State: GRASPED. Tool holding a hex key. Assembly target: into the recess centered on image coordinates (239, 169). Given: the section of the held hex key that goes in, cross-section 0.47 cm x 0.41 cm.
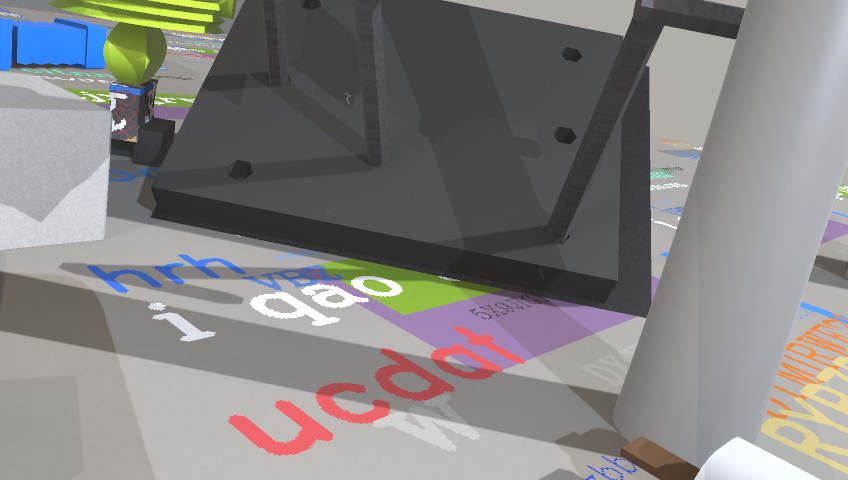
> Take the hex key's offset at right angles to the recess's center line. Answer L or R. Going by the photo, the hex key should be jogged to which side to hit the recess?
L

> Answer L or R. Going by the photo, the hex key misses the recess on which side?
R

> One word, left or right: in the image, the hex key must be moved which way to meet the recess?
left

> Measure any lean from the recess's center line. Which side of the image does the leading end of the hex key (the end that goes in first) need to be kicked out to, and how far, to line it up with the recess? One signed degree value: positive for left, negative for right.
5.6°

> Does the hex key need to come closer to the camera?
Yes.

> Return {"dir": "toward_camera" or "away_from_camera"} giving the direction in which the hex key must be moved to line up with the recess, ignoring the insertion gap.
{"dir": "toward_camera"}

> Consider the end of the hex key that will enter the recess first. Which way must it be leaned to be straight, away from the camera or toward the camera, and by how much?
Away from the camera, 2.5°

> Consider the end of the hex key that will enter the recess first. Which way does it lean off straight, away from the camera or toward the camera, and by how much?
Toward the camera, 2.5°

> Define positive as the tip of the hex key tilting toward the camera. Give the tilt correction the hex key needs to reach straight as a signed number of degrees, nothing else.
-2.5
